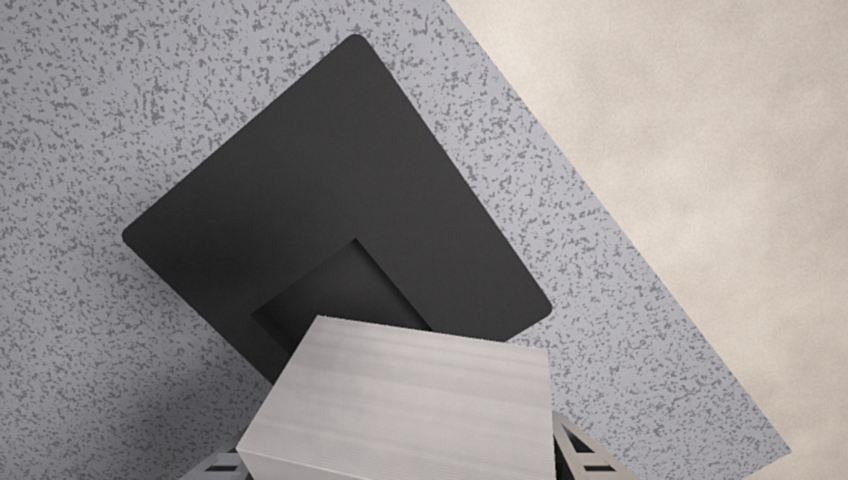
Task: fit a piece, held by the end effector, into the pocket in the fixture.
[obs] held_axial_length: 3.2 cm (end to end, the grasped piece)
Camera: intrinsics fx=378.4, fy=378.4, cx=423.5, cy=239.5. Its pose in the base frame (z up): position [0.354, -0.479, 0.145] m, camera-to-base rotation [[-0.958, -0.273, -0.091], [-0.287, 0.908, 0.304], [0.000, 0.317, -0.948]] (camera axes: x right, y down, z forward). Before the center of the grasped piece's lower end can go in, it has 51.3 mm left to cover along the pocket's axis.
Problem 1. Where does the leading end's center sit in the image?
[428, 399]

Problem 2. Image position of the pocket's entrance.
[346, 327]

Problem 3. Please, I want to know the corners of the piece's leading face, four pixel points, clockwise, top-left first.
[317, 314], [547, 348], [519, 469], [349, 434]

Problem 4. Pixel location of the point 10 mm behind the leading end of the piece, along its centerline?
[420, 436]

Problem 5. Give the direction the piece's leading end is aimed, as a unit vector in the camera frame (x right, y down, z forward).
[0.21, -0.55, 0.80]

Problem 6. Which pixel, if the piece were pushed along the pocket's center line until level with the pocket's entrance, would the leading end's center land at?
[427, 306]

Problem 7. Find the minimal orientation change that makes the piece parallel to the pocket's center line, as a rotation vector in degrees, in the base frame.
[19, -7, 0]

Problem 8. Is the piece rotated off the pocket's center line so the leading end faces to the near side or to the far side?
Near side

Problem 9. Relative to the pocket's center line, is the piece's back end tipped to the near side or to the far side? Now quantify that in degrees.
Far side, 18°

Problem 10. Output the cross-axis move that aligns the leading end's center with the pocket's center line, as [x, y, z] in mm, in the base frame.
[28.3, 18.4, 0.0]

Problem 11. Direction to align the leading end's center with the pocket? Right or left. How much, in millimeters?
Left, 30.0 mm

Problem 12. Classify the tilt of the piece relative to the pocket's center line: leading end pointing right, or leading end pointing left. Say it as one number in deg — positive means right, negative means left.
9

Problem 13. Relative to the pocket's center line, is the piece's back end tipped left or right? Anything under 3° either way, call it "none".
Left

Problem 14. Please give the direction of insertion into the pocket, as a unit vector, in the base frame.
[0.00, 0.00, -1.00]

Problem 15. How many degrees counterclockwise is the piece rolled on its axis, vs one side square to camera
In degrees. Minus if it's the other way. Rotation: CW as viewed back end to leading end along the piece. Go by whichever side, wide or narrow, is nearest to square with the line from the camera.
9

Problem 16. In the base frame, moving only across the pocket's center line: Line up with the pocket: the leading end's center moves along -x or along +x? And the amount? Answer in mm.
+x, 28.3 mm

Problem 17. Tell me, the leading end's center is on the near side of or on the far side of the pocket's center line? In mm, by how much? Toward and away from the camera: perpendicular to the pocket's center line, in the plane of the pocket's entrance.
Near side, 15.5 mm

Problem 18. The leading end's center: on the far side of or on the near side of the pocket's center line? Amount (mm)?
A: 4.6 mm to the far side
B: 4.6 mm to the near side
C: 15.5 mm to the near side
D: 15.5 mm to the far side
C
